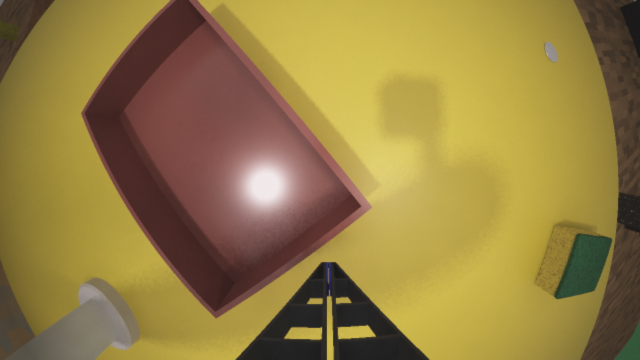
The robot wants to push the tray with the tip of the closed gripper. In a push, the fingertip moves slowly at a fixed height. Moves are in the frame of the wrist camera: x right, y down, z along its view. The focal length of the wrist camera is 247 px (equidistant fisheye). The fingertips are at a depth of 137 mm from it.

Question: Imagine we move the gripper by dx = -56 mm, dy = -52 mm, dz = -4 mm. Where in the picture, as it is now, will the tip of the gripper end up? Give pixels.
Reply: (229, 179)

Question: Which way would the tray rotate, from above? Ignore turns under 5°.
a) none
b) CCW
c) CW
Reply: a

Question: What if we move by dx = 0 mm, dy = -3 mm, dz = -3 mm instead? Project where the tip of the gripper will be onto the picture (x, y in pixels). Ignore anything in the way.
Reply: (329, 265)

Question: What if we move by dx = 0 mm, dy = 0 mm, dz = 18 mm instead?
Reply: (327, 259)

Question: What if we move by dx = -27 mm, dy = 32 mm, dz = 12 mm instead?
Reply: (287, 305)

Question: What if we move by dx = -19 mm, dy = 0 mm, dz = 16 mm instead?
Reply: (297, 260)
